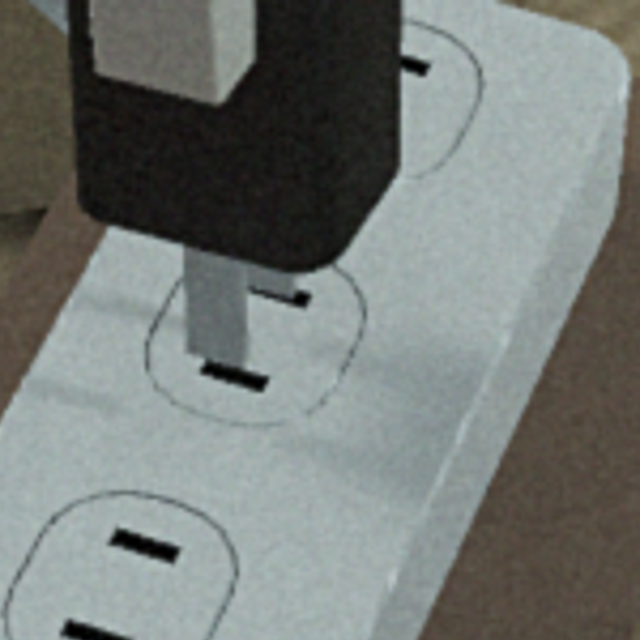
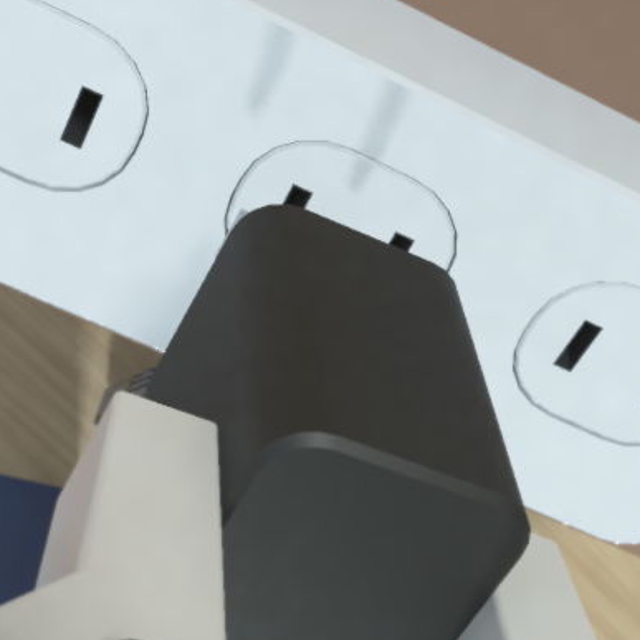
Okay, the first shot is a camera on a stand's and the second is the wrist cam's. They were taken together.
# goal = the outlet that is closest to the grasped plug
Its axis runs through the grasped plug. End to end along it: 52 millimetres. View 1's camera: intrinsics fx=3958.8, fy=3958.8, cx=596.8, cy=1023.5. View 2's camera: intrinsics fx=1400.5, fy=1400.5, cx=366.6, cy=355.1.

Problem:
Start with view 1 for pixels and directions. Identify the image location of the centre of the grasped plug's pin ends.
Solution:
(242, 324)
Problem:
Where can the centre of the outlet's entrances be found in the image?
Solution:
(256, 333)
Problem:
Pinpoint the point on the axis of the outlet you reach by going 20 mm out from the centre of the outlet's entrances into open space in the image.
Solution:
(256, 199)
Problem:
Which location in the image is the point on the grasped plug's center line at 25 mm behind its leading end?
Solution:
(238, 122)
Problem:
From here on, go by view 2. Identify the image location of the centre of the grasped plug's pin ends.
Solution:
(287, 254)
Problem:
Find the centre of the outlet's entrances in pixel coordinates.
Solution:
(340, 237)
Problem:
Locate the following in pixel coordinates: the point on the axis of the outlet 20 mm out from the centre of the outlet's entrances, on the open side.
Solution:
(327, 338)
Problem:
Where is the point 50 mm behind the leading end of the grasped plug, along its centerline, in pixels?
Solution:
(330, 582)
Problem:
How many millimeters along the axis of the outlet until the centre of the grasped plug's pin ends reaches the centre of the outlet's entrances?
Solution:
7.2 mm
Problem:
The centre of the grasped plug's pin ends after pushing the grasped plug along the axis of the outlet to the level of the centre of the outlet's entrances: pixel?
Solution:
(294, 221)
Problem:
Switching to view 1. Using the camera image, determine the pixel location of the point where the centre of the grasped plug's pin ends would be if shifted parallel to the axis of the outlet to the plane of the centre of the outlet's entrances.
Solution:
(242, 371)
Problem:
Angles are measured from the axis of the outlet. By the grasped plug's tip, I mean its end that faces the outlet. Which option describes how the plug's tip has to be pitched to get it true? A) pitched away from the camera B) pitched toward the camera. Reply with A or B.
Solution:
A
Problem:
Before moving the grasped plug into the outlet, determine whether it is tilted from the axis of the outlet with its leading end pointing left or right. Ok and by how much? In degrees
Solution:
right, 1°
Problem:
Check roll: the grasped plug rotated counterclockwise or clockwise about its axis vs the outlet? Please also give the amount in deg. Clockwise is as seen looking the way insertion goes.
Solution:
clockwise, 2°
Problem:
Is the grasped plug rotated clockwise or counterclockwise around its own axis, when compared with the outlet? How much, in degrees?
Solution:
clockwise, 2°
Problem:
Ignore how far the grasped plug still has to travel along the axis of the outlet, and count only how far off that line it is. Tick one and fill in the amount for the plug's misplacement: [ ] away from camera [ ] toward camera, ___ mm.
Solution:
Toward camera, 5.4 mm
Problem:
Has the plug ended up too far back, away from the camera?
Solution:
No
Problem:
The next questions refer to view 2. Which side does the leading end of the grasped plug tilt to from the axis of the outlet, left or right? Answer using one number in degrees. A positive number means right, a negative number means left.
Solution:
-9
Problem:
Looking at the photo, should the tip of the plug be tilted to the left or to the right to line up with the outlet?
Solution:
To the right.
